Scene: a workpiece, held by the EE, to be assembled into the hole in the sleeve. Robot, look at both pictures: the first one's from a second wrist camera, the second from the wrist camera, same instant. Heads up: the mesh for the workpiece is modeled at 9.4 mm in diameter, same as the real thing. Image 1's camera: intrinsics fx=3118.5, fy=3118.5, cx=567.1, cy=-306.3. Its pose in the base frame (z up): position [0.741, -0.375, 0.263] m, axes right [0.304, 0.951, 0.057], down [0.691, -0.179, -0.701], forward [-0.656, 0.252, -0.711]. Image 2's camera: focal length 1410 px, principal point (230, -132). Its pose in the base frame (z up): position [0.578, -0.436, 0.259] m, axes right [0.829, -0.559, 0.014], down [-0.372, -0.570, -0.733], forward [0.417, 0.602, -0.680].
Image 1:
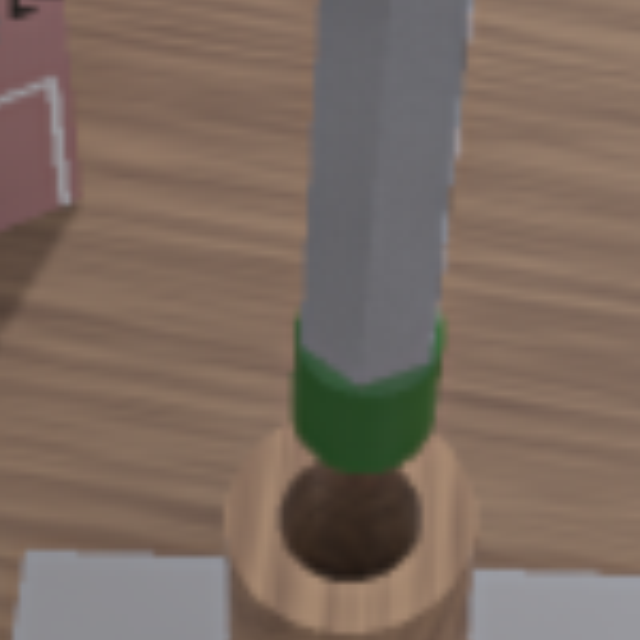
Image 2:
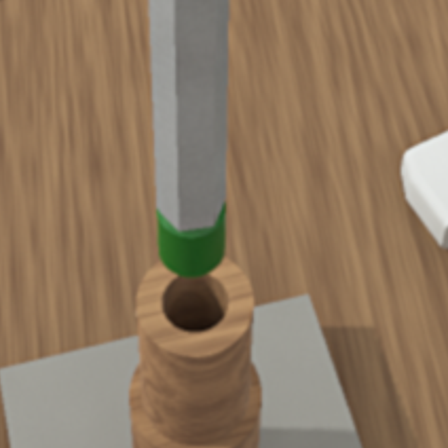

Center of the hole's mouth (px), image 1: (350, 517)
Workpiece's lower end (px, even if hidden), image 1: (362, 418)
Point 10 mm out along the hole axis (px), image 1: (351, 438)
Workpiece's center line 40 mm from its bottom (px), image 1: (393, 40)
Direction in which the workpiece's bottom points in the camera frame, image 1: [-0.09, 0.69, 0.71]
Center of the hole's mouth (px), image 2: (195, 301)
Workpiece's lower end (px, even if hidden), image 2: (191, 252)
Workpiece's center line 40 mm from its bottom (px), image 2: (189, 61)
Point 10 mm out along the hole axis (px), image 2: (194, 264)
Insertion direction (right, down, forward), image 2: [-0.01, 0.73, 0.68]
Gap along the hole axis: 12 mm
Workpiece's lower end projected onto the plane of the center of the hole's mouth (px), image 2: (192, 298)
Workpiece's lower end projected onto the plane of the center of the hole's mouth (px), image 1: (361, 514)
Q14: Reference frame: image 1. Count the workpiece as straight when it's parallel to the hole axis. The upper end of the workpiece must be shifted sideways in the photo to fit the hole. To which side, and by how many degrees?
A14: Left, 1.9°
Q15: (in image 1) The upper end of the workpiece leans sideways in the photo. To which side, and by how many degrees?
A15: Right, 1.9°
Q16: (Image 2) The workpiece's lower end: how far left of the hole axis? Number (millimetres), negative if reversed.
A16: 0
